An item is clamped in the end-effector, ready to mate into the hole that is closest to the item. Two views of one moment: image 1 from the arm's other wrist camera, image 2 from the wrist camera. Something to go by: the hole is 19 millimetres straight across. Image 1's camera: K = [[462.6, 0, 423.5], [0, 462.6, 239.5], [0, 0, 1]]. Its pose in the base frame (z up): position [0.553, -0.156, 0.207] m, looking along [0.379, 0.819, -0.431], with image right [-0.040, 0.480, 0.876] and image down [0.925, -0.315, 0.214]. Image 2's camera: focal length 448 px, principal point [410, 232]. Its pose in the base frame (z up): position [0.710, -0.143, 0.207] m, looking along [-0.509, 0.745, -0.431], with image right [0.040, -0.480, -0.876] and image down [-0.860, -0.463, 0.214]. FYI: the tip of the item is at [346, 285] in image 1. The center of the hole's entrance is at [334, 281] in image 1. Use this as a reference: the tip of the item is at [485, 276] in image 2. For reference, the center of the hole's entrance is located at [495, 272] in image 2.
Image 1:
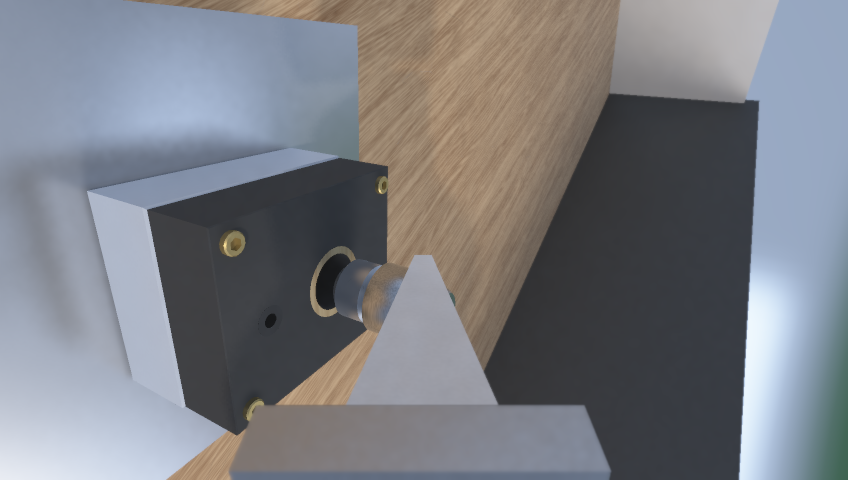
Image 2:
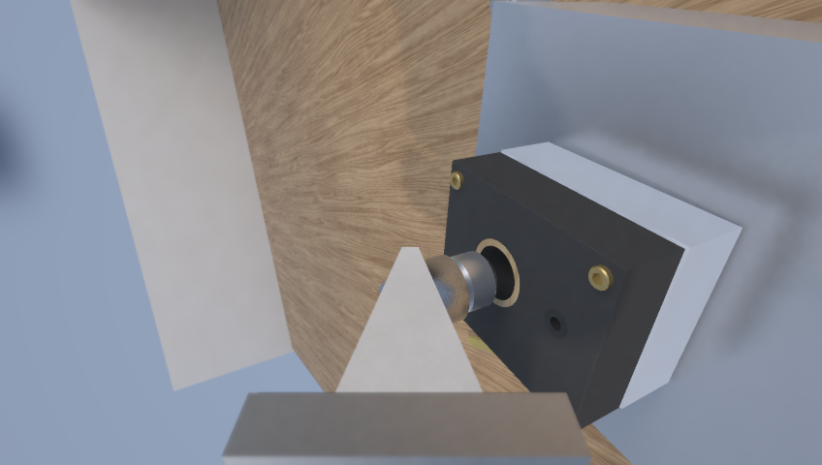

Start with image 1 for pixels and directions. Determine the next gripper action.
It's lined up and straight, so guide it straight in.
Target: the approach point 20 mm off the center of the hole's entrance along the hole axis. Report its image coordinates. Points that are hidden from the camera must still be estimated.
[386, 298]
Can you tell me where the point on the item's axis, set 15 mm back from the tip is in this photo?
[385, 297]
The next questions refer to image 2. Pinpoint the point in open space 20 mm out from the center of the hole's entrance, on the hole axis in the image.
[445, 288]
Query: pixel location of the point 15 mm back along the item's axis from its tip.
[446, 288]
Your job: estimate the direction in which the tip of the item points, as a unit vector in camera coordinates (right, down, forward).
[0.88, -0.21, 0.43]
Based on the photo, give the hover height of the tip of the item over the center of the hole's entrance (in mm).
4.6 mm
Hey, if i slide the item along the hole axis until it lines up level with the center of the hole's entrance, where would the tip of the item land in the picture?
[495, 272]
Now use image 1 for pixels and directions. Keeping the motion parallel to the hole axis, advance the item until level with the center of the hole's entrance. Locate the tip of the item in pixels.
[334, 281]
